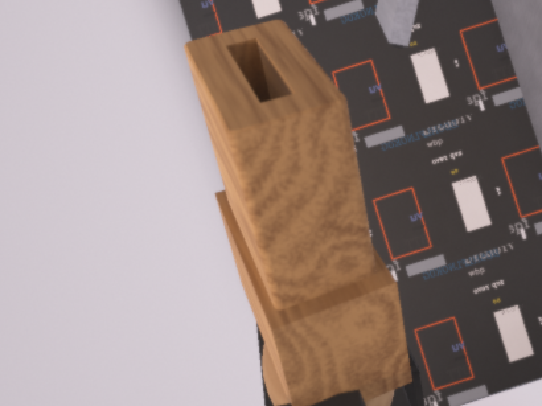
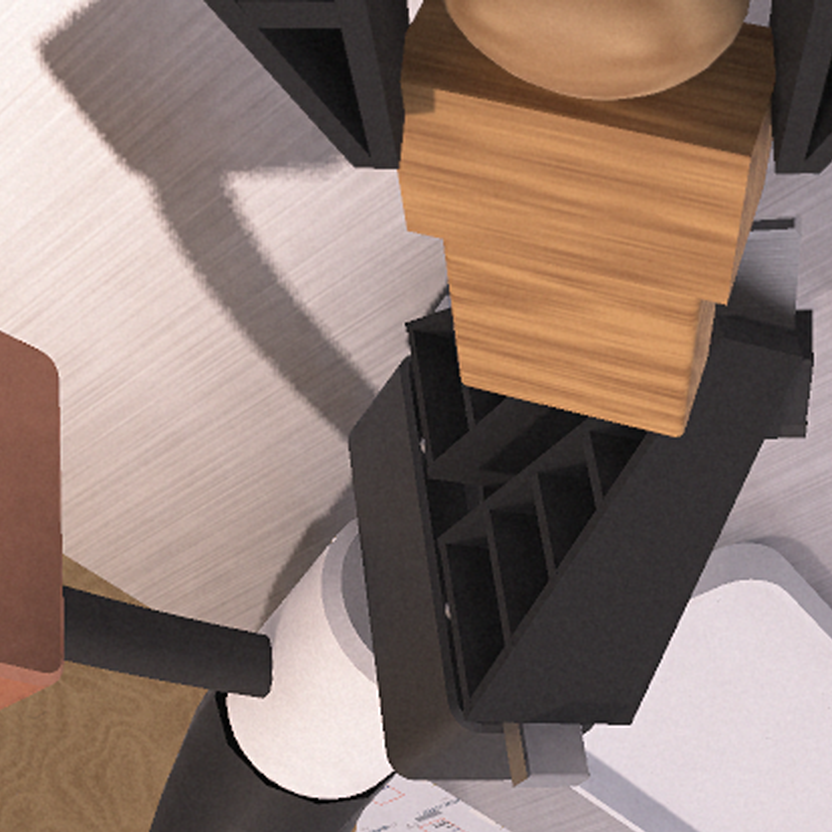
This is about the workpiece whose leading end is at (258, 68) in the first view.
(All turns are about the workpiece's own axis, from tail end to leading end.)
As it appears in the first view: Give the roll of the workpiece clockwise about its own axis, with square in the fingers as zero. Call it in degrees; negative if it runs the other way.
-16
